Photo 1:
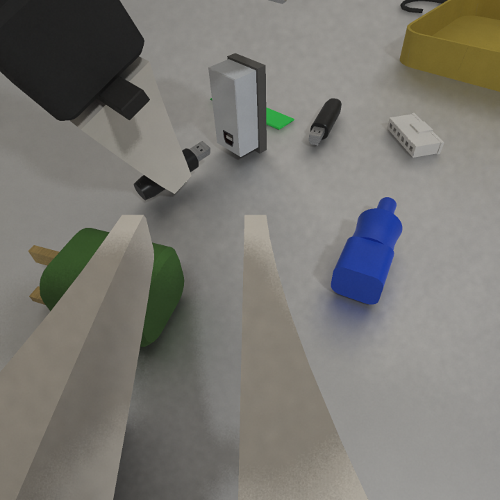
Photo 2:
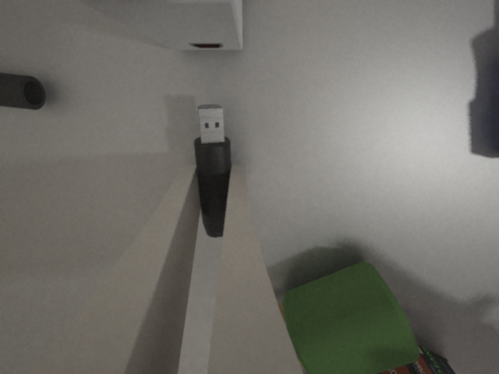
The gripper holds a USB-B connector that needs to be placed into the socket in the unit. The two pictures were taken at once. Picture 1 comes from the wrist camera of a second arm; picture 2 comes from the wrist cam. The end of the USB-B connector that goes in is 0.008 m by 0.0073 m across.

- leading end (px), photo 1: (206, 148)
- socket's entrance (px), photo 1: (228, 138)
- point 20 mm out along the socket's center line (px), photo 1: (205, 151)
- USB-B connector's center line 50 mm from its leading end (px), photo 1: (143, 189)
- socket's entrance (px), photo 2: (207, 45)
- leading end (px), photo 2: (209, 106)
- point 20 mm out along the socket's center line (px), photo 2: (211, 110)
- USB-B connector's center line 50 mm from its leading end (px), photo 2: (218, 224)
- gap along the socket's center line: 18.3 mm
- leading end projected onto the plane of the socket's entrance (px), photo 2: (206, 45)
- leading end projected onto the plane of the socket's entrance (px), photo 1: (228, 136)

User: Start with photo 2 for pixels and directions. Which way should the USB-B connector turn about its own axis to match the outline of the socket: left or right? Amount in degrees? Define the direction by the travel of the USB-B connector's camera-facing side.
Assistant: left, 14°

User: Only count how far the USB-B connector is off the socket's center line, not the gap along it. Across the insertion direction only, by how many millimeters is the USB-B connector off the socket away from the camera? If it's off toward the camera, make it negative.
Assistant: -1.3 mm

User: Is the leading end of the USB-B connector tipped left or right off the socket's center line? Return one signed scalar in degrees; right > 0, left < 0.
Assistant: -1

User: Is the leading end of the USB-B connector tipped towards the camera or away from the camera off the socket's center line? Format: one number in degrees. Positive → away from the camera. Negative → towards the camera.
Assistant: -6

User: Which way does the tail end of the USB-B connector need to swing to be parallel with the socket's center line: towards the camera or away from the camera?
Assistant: towards

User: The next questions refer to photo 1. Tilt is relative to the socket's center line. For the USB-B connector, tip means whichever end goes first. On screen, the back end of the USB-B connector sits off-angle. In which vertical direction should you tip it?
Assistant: Up

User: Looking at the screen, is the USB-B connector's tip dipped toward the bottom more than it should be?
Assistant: No

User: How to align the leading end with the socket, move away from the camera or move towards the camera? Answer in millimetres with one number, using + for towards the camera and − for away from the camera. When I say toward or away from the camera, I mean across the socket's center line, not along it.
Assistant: -0.6
